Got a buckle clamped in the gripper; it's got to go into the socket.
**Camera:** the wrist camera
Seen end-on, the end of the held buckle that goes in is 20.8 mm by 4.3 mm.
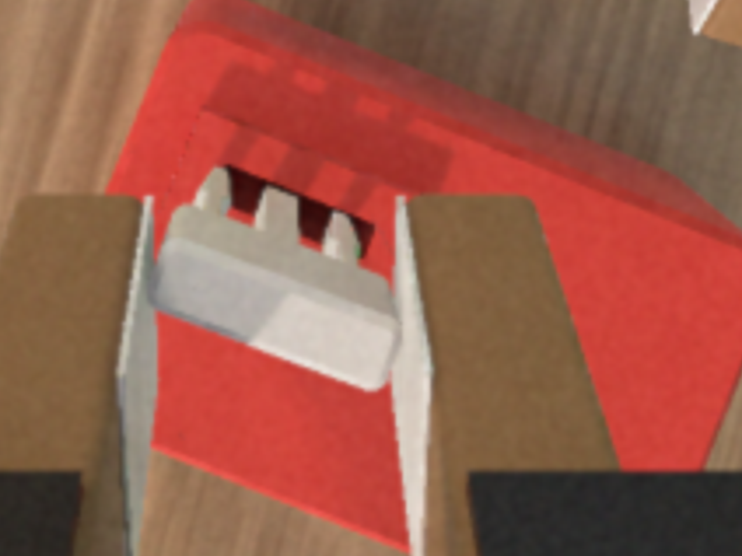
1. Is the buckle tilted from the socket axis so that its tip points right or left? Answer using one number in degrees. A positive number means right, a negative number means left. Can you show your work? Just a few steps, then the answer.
Tip at (275, 206)
30 mm back along its center line: (274, 271)
If it were straight, that would be at (276, 283)
The difference has a component of 0.9 px left
At about 9.31 px/mm, that's 0.9 / 9.31 = 0.1 mm
Its rear end leans asin(0.1 / 30) = 0° that way
Answer: 0
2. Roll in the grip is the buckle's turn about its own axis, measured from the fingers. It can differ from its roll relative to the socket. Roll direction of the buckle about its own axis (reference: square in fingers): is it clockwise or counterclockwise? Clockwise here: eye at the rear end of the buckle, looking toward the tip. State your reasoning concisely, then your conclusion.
Across its tip, its midline runs from (208, 181) to (343, 232)
Square in the fingers, that would run from (203, 206) to (347, 206)
So it's rolled about 20° clockwise
Answer: clockwise
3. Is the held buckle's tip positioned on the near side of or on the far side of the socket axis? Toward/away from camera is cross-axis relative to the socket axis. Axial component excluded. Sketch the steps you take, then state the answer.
Tip at (275, 206), socket at (293, 211)
Gap along the axis ≈ 0.4 mm
Pushed straight in, it lands at (275, 205)
Its miss has a component of 6.5 px to the near side
Scale that way ≈ 7.69 px/mm
Offset = 6.5 / 7.69 = 0.8 mm
Answer: near side
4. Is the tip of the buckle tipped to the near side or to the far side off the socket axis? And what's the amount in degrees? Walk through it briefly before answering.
If it were straight, the buckle would be seen about 15° from end-on
It's seen about 13° from end-on
Its rear end leans 15 - 13 = 2° to the near side, so its tip points to the far side
Answer: far side, 2°
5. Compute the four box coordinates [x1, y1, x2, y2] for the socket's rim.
[209, 162, 377, 261]
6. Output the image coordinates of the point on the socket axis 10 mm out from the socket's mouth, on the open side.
(294, 234)
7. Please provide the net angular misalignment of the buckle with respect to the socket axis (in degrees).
2°
